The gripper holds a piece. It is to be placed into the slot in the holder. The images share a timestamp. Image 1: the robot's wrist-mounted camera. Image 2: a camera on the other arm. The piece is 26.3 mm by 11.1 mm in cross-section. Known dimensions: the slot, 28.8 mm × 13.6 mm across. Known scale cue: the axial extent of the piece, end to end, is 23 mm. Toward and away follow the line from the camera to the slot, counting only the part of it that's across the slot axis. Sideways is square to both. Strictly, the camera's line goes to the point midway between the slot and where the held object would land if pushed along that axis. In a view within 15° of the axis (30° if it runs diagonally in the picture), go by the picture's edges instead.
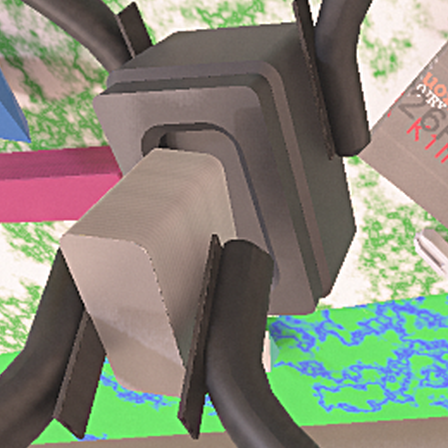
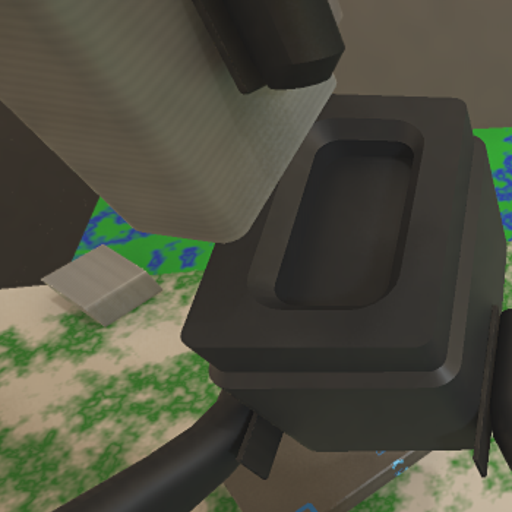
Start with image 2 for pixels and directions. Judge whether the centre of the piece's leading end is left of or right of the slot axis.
left

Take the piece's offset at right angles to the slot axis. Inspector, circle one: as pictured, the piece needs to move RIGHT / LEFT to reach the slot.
Right

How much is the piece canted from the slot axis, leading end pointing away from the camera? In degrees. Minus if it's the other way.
-0.6

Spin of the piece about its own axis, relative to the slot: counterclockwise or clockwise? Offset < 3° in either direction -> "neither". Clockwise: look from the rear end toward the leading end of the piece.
clockwise

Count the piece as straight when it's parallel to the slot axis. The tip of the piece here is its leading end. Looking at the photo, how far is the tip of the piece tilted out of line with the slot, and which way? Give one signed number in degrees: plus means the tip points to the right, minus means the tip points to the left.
-1.5°

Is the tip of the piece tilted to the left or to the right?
The tip is tilted to the left.

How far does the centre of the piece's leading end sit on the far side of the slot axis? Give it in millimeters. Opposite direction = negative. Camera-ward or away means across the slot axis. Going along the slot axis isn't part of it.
-1.0

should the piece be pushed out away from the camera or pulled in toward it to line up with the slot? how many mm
pushed out away from the camera, 1.0 mm
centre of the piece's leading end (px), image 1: x=202, y=231
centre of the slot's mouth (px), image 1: x=215, y=217
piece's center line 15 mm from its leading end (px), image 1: x=158, y=289
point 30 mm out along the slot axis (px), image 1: x=132, y=323
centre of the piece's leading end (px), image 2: x=243, y=144
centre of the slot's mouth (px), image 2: x=343, y=204
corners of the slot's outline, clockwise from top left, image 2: x=313, y=126, x=412, y=129, x=378, y=296, x=258, y=295
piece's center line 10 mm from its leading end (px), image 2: x=179, y=45
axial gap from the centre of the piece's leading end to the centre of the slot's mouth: 12.2 mm
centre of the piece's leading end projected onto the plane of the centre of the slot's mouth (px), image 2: x=301, y=227
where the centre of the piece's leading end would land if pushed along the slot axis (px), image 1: x=230, y=195
